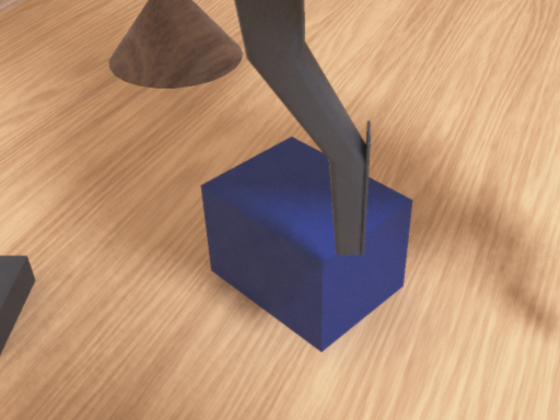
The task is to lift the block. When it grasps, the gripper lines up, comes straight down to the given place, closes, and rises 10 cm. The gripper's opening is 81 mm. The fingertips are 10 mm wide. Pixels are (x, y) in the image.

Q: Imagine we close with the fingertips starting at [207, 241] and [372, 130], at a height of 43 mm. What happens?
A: The fingers miss it, and close on air.
